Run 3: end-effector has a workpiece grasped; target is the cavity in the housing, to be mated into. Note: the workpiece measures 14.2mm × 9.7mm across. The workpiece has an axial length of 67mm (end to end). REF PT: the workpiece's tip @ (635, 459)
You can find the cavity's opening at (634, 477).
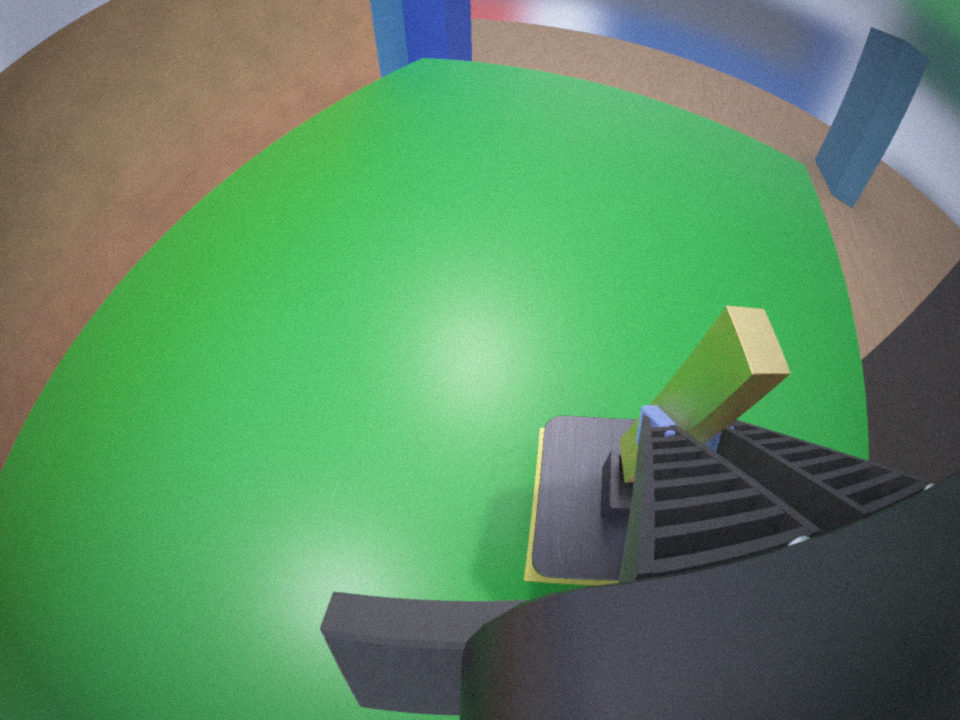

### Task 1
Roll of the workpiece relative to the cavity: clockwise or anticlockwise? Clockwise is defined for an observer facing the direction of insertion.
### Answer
Anticlockwise
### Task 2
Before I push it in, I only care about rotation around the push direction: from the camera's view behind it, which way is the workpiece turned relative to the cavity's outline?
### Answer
Counterclockwise
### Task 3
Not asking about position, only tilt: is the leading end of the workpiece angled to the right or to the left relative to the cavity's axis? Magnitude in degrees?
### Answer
8° left
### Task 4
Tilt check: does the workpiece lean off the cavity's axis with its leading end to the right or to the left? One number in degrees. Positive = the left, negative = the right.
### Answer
+8
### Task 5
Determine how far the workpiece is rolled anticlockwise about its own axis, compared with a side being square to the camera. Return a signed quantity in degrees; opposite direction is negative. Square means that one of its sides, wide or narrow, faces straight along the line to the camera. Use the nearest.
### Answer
-34
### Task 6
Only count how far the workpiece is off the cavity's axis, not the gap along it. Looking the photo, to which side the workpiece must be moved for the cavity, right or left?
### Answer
Right
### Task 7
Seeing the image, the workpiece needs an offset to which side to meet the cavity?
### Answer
The right
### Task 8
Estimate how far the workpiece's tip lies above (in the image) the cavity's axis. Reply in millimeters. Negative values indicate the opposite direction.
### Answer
+3.7
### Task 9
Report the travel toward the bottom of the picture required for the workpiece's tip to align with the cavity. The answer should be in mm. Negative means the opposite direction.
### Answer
+3.7
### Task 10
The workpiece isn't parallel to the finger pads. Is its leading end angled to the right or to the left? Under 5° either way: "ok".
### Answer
ok
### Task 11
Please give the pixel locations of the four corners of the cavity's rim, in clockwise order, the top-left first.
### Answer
(619, 455), (649, 456), (650, 500), (618, 499)
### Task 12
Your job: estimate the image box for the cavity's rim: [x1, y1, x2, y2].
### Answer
[618, 455, 650, 500]
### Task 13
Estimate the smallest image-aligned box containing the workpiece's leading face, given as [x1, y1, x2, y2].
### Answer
[618, 438, 652, 482]
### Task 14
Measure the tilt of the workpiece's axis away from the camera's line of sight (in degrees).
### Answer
28
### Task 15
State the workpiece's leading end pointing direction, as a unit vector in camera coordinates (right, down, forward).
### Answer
[0.00, 0.51, 0.86]
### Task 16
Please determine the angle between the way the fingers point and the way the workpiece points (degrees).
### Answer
48
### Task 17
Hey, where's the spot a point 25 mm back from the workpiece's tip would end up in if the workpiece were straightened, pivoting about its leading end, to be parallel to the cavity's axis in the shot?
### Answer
(657, 430)
